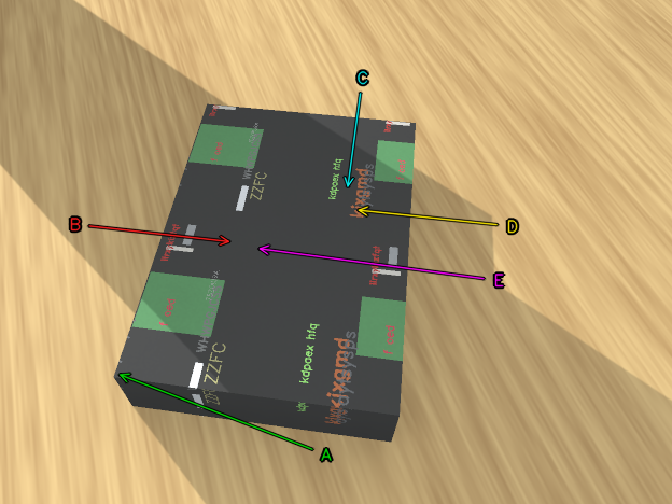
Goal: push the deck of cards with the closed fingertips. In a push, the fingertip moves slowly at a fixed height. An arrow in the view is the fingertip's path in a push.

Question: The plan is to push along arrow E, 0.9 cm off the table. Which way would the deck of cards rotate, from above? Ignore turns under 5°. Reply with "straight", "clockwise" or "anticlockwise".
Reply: straight
